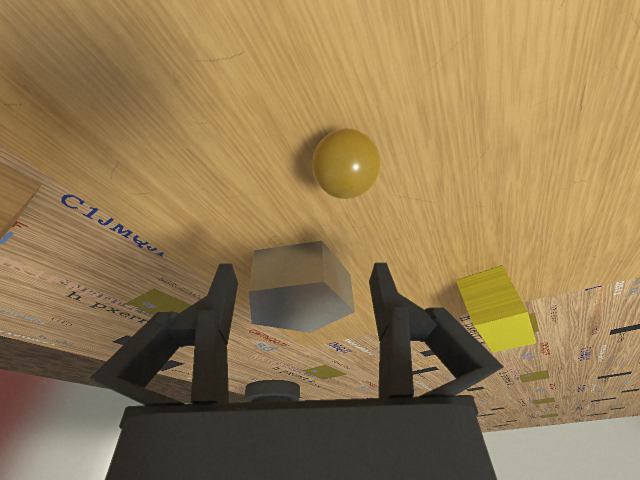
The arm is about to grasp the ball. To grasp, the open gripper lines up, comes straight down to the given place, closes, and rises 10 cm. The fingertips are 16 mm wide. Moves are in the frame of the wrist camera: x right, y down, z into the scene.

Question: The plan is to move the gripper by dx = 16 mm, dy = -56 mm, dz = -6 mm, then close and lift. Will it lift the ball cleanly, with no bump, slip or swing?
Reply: Yes
